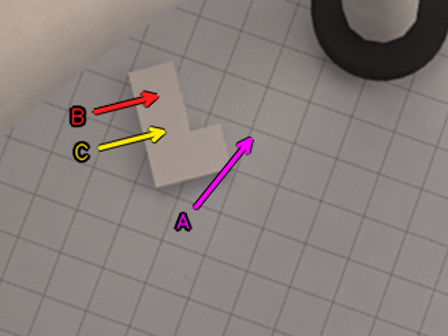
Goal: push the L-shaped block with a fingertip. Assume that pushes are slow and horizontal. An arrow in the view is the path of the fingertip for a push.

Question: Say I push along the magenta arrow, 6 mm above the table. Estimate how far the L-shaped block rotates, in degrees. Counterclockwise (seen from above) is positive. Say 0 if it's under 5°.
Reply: 27
